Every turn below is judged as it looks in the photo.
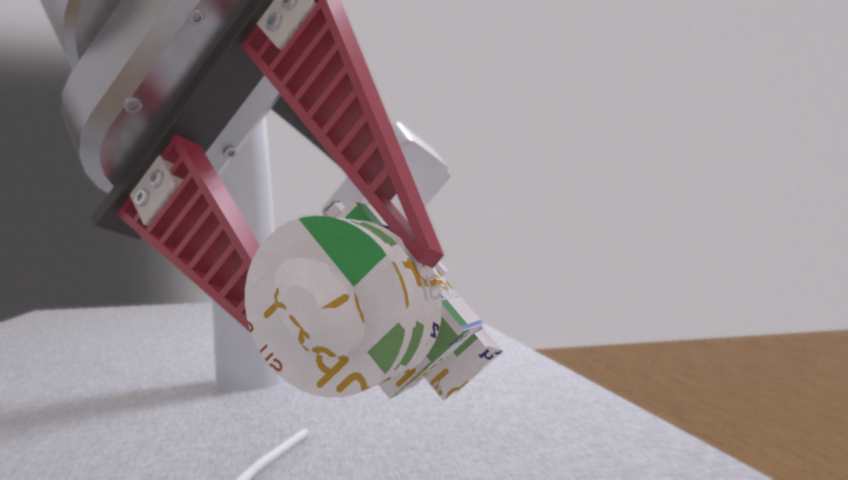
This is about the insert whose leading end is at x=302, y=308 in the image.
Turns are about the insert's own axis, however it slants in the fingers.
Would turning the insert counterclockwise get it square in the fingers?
yes

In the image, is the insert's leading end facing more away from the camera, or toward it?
toward
